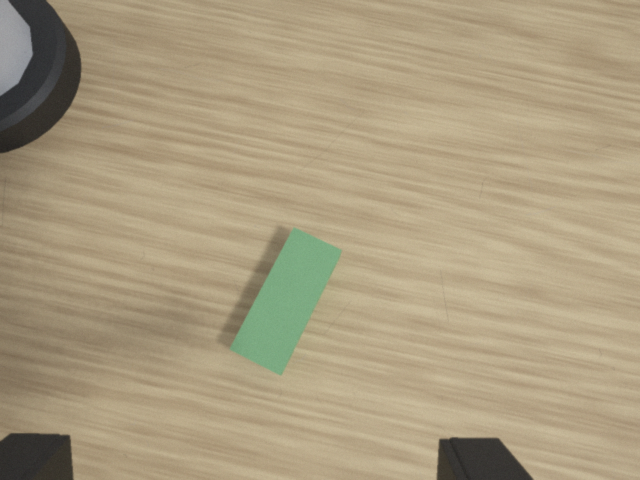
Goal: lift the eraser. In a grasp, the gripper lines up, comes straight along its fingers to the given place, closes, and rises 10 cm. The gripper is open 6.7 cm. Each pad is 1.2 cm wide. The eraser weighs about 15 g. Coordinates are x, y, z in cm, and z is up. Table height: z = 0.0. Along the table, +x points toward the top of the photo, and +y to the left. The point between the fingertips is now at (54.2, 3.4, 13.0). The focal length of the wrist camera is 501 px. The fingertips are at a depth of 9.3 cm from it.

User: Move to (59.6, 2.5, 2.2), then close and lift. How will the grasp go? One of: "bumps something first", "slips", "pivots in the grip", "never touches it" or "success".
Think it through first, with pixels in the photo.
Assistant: Open fingertips: (229, 282) and (388, 284)
Their height above the table: 2.2 cm
Way in: clear.
Between the pads: nothing. They close 0.7 cm short of it.
Answer: never touches it
